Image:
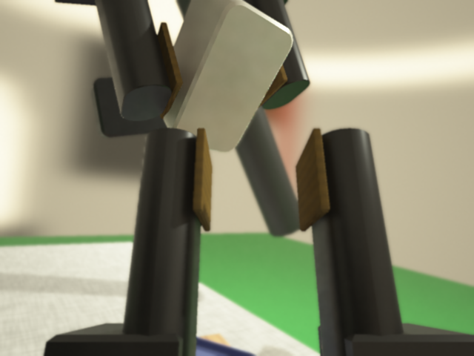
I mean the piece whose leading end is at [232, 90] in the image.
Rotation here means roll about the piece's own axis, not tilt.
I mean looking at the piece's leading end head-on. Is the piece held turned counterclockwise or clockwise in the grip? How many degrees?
20° clockwise
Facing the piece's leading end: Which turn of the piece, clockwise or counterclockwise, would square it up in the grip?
Counterclockwise
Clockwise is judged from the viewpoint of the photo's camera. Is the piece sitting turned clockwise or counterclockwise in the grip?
Clockwise
